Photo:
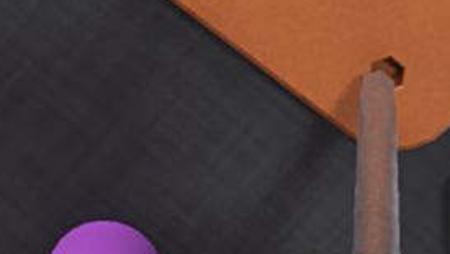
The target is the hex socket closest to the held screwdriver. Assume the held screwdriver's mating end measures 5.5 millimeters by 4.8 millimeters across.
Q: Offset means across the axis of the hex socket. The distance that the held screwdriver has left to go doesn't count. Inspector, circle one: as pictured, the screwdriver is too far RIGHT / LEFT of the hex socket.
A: Left
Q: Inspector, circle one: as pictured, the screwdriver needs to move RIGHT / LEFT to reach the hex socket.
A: Right
